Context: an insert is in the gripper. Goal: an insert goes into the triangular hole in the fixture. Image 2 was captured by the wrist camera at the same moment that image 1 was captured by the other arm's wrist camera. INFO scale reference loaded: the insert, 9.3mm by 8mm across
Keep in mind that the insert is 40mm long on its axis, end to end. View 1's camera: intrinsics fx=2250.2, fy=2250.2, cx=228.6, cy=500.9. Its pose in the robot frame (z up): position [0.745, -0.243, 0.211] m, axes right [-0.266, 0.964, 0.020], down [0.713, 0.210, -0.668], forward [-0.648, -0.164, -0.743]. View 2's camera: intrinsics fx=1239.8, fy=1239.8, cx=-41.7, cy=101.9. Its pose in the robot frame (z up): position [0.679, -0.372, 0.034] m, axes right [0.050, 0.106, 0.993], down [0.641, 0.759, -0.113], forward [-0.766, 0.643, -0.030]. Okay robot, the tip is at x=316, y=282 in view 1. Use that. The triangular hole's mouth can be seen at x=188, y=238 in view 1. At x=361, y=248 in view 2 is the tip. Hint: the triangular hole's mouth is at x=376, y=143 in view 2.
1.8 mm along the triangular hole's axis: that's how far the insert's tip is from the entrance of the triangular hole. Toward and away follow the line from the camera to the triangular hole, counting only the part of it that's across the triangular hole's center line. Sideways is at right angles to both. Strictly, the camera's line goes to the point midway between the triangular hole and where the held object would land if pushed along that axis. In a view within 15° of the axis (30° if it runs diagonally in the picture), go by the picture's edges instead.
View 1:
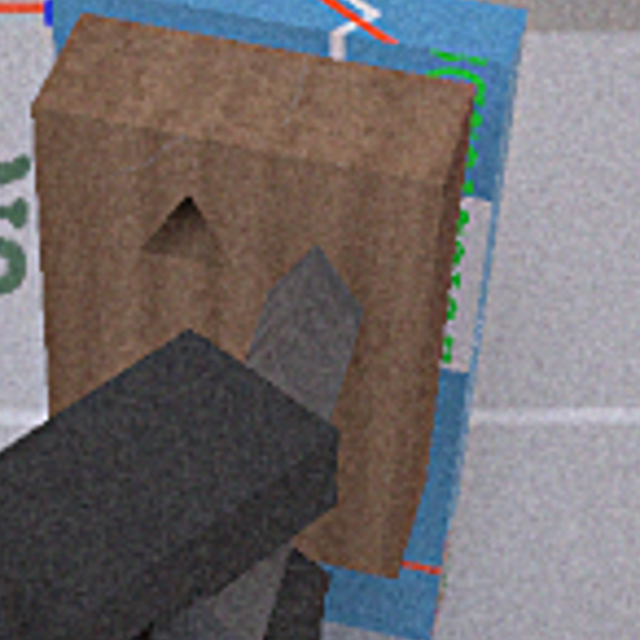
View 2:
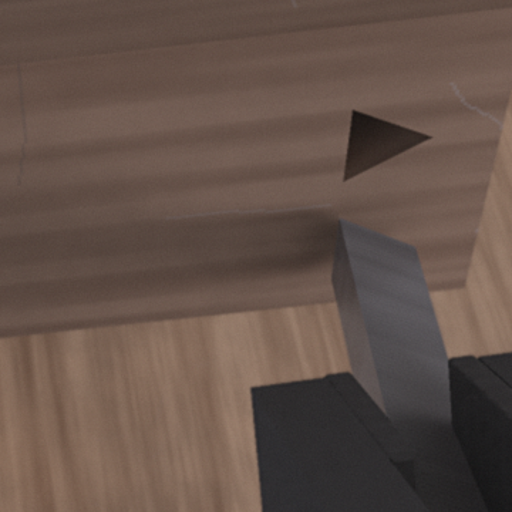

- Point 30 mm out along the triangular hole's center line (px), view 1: x=90, y=463
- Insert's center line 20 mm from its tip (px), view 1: x=262, y=448
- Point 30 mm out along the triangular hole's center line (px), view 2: x=492, y=396
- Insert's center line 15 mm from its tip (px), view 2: x=391, y=366
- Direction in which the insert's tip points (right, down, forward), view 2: [0.06, -0.65, 0.75]
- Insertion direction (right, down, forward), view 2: [-0.05, -0.64, 0.77]
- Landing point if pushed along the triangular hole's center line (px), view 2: x=356, y=235
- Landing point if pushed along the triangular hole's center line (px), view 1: x=321, y=270

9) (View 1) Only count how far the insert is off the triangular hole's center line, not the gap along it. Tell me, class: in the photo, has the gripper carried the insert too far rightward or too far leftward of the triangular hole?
It has carried it too far rightward.

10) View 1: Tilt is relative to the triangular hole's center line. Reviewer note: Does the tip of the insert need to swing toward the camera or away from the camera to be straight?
The tip needs to swing 6° away from the camera.

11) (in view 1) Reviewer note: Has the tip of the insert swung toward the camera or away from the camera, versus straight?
The tip has swung 6° toward the camera.

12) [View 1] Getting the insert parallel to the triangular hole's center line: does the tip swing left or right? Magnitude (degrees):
2° right

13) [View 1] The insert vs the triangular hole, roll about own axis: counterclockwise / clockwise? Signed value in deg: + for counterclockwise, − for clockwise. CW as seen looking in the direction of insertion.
0
